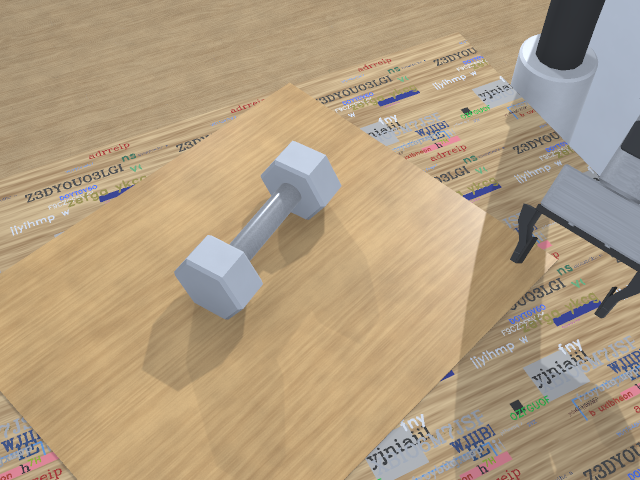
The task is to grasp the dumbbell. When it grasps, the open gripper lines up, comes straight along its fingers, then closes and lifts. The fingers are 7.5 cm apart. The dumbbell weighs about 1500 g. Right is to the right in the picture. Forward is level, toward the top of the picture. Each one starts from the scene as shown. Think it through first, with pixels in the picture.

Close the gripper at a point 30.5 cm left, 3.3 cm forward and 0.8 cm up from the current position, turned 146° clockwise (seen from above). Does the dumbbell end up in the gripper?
Open fingertips: (156, 243) and (241, 254)
Their height above the table: 5.9 cm
Way in: a finger hits the dumbbell at (238, 266).
Answer: No

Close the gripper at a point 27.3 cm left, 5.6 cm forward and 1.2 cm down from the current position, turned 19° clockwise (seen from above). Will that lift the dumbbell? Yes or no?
Open fingertips: (221, 214) and (257, 272)
Their height above the table: 3.9 cm
Way in: a finger hits the dumbbell at (252, 268).
Answer: No

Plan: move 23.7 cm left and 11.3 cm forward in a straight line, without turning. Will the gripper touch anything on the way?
Path of the gripper's tip: (556, 288) to (280, 186)
Height above the table: 5.1 cm to 5.1 cm
After 18.7 cm, a finger hits the dumbbell at (323, 189).
Answer: Yes
